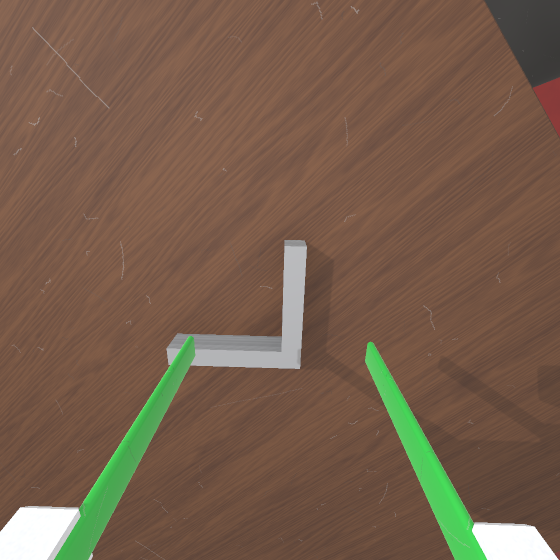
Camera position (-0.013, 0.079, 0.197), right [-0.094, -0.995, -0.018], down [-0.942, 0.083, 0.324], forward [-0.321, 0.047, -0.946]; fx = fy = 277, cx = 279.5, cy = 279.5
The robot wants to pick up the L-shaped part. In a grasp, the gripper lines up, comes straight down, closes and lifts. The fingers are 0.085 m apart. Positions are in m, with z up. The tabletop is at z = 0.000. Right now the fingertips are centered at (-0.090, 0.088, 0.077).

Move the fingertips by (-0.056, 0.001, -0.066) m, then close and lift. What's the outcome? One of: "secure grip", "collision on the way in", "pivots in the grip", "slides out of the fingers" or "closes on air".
collision on the way in

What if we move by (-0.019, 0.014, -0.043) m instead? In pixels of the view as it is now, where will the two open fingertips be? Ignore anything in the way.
(199, 336) and (326, 340)
